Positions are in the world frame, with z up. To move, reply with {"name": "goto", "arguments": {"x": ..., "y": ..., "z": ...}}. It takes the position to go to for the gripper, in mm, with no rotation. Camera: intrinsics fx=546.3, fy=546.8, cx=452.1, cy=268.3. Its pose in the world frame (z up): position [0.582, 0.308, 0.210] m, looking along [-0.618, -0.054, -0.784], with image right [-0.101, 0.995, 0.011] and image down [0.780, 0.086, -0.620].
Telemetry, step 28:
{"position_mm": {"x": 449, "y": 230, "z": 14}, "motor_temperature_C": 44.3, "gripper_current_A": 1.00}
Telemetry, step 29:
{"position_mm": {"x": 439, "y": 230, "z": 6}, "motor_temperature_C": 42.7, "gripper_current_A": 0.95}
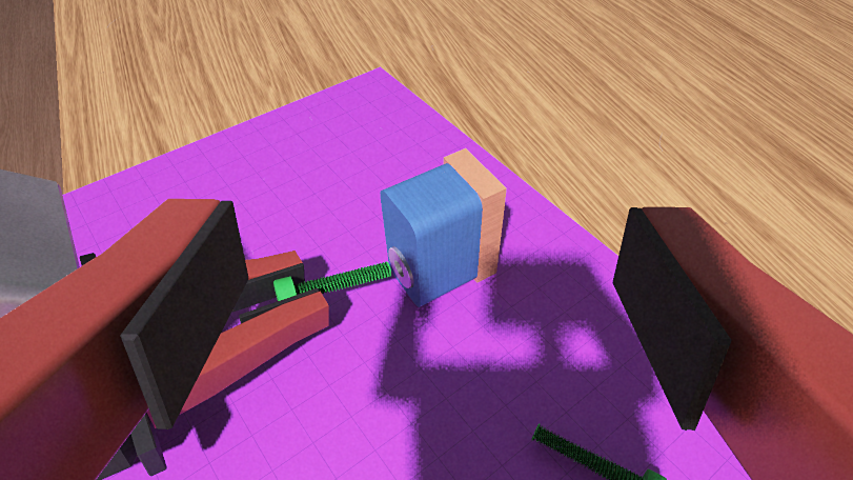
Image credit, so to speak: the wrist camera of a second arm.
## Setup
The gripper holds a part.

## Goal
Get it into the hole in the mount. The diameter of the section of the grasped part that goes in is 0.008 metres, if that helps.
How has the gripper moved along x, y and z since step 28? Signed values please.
{"x": -10, "y": 0, "z": -8}
